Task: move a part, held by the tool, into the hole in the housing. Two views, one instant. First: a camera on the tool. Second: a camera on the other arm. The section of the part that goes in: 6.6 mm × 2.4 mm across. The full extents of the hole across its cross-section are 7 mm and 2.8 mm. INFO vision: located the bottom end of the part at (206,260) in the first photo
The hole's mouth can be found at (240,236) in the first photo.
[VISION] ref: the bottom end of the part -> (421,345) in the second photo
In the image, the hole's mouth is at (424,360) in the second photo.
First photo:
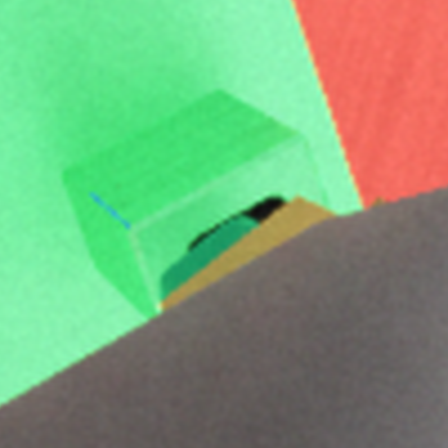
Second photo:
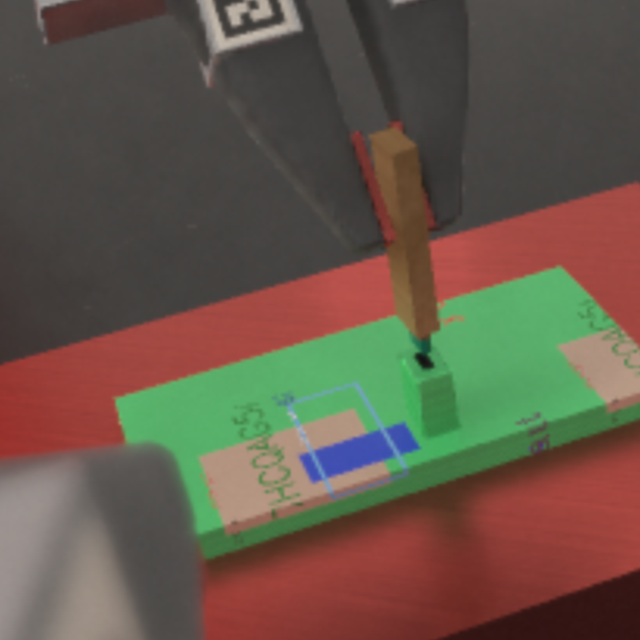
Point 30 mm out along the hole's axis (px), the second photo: (403,228)
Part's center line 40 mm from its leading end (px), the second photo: (397,174)
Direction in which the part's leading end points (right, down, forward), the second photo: [0.13, 0.87, 0.47]
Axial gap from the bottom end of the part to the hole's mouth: 2 mm
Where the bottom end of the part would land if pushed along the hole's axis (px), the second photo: (422,353)
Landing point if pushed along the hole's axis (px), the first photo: (195,250)
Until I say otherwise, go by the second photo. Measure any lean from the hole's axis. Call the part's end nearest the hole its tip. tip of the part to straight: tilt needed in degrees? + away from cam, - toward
-5°
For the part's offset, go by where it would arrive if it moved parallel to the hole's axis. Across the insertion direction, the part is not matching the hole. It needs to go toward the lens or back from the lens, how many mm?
Toward the lens, 3 mm.
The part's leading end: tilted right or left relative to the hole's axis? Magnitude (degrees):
Left, 1°
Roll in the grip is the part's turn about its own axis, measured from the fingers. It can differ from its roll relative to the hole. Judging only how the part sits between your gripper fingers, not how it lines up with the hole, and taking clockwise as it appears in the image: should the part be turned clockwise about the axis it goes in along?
Yes
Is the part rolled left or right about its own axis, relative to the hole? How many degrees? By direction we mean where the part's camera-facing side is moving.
Right, 7°
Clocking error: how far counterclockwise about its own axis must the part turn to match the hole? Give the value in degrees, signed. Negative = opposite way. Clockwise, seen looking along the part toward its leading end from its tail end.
-7
